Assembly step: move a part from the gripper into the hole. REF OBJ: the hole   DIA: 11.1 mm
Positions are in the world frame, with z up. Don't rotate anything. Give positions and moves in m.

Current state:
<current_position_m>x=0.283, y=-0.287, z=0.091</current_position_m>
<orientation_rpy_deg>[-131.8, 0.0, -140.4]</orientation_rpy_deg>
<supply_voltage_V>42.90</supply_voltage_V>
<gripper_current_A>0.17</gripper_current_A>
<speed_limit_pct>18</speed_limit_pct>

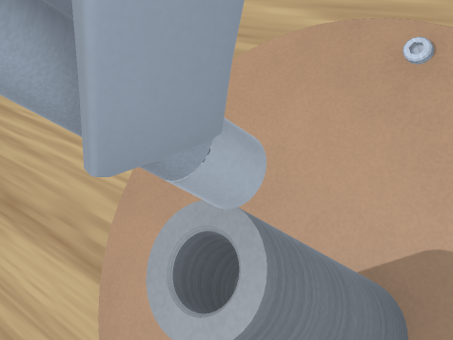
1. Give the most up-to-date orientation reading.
[-131.8, 0.0, -140.4]

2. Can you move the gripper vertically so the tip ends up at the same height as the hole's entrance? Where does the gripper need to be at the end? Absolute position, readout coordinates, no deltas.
x=0.283, y=-0.287, z=0.084
